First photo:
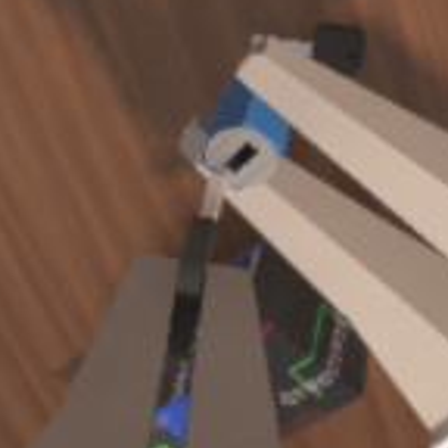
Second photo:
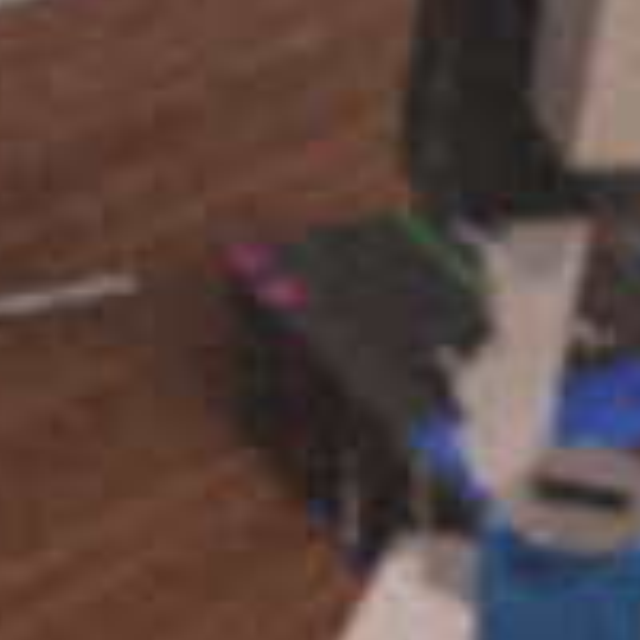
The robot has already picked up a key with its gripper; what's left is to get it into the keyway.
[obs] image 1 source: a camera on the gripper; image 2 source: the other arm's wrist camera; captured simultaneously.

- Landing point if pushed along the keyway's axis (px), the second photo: [487, 481]
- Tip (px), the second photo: [488, 477]
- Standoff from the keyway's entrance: 0.04 cm
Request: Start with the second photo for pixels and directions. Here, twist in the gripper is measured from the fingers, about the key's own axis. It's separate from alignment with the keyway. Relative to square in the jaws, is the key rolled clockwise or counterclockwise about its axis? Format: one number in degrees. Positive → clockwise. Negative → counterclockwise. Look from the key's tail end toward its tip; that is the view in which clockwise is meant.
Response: 0
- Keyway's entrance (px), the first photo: [241, 158]
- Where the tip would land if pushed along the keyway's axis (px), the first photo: [218, 180]
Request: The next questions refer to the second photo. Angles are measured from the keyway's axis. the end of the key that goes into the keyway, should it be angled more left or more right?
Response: right
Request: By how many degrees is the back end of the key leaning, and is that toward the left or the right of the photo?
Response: 4°, toward the right.
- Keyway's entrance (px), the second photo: [582, 496]
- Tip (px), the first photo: [217, 181]
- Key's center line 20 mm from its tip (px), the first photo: [201, 245]
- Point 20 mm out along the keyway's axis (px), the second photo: [609, 252]
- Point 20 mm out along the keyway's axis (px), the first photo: [222, 227]
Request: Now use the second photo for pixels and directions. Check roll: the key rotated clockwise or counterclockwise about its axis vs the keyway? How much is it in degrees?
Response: 31 degrees counterclockwise
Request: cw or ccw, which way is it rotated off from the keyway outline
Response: ccw
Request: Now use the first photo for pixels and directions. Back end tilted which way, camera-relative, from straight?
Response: Toward the camera.
